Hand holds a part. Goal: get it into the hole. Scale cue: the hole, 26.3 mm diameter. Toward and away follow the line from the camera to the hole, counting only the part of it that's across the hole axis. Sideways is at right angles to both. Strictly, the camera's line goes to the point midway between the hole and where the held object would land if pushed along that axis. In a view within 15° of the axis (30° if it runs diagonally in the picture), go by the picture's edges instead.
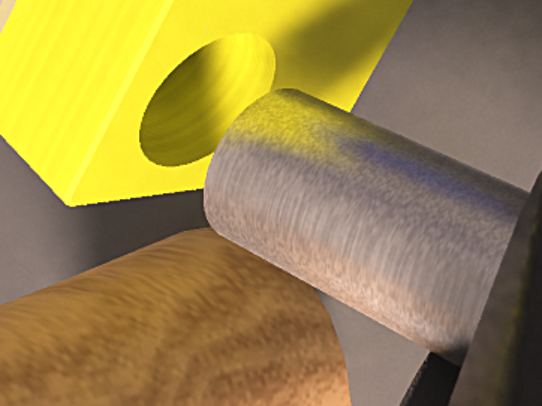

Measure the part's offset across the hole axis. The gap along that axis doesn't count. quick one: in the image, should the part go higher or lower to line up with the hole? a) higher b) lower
a

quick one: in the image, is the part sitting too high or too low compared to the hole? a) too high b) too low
b

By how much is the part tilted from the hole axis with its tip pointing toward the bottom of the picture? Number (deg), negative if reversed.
13

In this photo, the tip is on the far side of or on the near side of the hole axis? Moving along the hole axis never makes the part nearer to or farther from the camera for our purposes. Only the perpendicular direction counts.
Far side

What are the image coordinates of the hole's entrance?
(211, 100)

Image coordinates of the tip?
(265, 163)

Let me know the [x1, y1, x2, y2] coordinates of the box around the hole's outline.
[139, 33, 275, 166]

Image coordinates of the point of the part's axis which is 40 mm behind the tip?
(467, 263)

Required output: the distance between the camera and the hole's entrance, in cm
17.0 cm

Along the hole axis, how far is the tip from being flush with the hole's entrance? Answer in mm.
12.3 mm

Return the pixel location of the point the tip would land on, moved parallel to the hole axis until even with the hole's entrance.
(218, 120)

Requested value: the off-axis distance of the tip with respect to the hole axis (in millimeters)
5.7 mm
